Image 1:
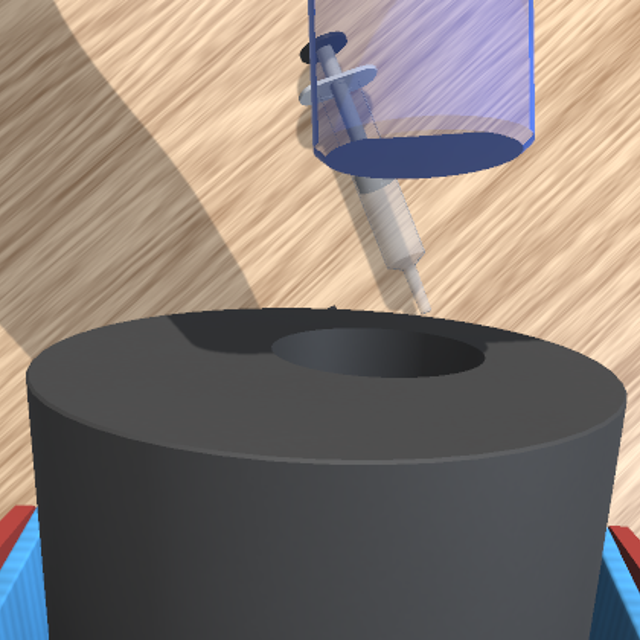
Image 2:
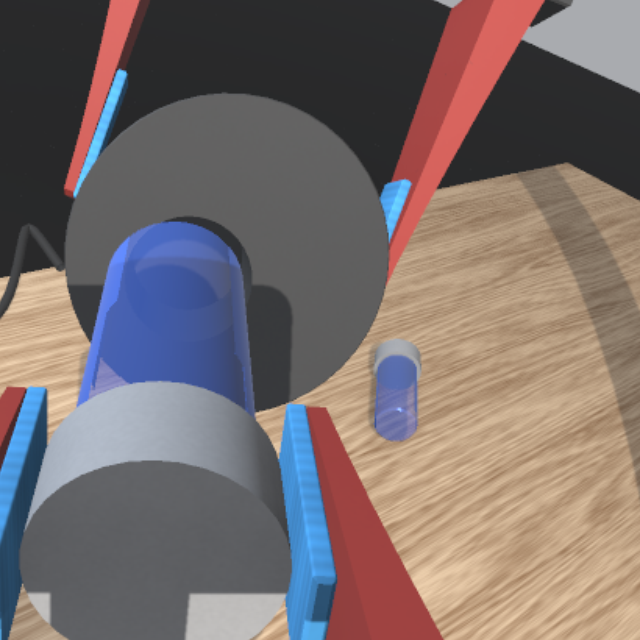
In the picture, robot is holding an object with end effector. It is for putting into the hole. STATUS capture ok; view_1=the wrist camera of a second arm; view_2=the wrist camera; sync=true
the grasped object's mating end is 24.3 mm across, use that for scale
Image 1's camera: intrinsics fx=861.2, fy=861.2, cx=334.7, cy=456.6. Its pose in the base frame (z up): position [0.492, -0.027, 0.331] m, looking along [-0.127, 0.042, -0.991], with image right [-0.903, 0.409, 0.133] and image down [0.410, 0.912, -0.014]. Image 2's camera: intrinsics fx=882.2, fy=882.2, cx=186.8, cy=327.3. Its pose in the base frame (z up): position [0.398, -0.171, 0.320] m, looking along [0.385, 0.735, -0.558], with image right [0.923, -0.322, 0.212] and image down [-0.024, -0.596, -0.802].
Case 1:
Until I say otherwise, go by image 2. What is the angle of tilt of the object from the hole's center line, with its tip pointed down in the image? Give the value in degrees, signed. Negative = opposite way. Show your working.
Tip at (174, 283)
50 mm back along its center line: (163, 449)
If it were straight, that would be at (171, 356)
The difference has a component of 97.7 px down in the image
At about 7.56 px/mm, that's 97.7 / 7.56 = 12.9 mm
Its rear end leans asin(12.9 / 50) = 15° that way, so its tip points up in the image
=> -15

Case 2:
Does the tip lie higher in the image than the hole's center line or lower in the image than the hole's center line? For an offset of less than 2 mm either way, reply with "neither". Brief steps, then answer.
Tip at (174, 283), hole at (188, 280)
Gap along the axis ≈ 22.5 mm
Pushed straight in, it lands at (175, 263)
Its miss has a component of 16.8 px up in the image
Scale that way ≈ 4.84 px/mm
Offset = 16.8 / 4.84 = 3.5 mm
=> higher

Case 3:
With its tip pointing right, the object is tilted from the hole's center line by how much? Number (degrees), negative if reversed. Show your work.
Tip at (174, 283)
50 mm back along its center line: (163, 449)
If it were straight, that would be at (171, 356)
The difference has a component of 8.5 px left
At about 7.93 px/mm, that's 8.5 / 7.93 = 1.1 mm
Its rear end leans asin(1.1 / 50) = 1° that way, so its tip points right
=> 1
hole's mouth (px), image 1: (378, 350)
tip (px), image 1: (422, 157)
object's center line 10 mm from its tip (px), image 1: (420, 63)
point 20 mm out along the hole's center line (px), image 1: (387, 178)
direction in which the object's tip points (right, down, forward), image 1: [0.03, 0.99, 0.10]
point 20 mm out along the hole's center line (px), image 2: (189, 299)
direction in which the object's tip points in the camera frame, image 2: [0.02, -0.47, 0.88]
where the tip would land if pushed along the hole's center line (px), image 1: (409, 355)
